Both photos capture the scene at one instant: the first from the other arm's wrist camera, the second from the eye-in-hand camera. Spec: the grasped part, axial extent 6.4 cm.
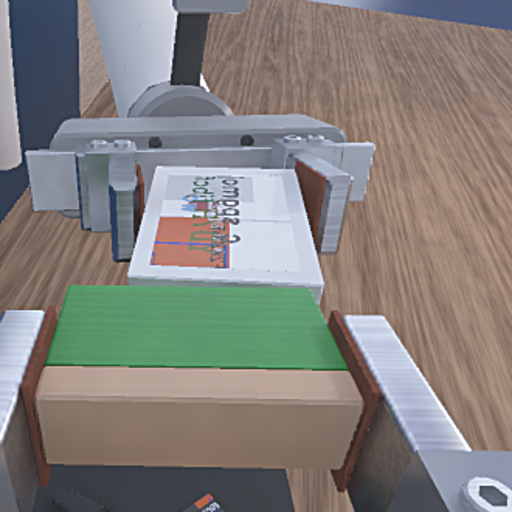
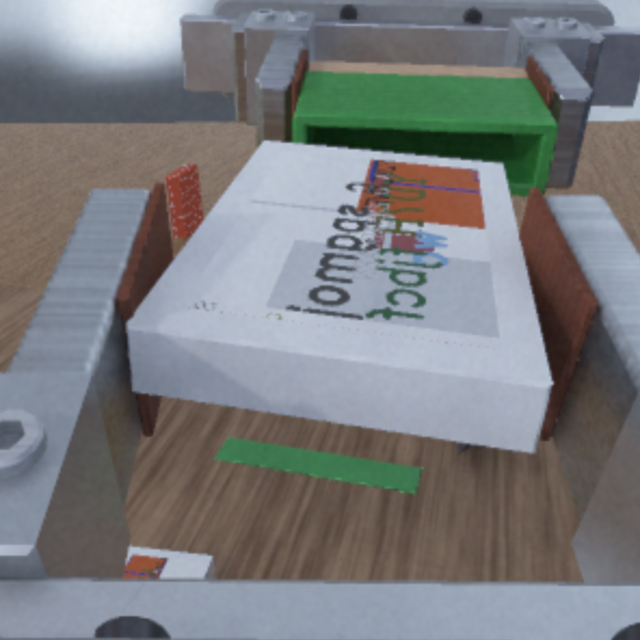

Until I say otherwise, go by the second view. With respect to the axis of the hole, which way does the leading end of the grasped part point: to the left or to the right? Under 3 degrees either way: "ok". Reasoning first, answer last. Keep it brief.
Leading end at (378, 174)
50 mm back along its center line: (344, 316)
If it were straight, that would be at (380, 349)
The difference has a component of 32.2 px to the left
At about 8.06 px/mm, that's 32.2 / 8.06 = 4.0 mm
Its back end leans asin(4.0 / 50) = 5° that way, so its leading end points to the right
So: Right
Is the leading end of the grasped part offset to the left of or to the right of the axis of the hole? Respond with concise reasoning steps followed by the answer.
Leading end at (378, 174), hole at (421, 156)
Gap along the axis ≈ 8.8 mm
Pushed straight in, it lands at (378, 154)
Its miss has a component of 42.4 px to the left
Scale that way ≈ 5.11 px/mm
Offset = 42.4 / 5.11 = 8.3 mm
So: Left
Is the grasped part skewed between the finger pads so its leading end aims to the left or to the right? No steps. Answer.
Right
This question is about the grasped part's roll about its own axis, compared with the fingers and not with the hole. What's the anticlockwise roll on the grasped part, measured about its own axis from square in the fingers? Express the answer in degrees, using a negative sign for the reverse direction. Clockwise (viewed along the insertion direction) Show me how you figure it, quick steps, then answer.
Across its leading end, its midline runs from (266, 162) to (496, 186)
Square in the fingers, that would run from (266, 165) to (496, 183)
So it's rolled about 1° clockwise
So: -1
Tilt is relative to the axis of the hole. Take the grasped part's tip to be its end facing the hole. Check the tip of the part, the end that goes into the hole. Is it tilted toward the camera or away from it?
Away from it
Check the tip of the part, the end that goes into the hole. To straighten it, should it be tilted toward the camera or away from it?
Toward the camera
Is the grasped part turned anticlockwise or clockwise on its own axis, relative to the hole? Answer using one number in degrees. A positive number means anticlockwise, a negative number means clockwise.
-1
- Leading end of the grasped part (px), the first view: (222, 297)
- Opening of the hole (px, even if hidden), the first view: (187, 317)
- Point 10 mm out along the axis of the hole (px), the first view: (185, 294)
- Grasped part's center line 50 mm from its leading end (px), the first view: (223, 200)
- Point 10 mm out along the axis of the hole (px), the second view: (424, 179)
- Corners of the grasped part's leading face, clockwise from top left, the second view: (266, 142), (500, 164), (492, 206), (266, 182)
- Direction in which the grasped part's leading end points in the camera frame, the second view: [0.18, -0.42, 0.89]
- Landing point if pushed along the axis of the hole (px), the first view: (226, 317)
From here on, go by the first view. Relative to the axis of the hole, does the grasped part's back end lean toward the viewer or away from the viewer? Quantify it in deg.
Toward, 4 degrees
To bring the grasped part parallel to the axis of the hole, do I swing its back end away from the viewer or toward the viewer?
Away
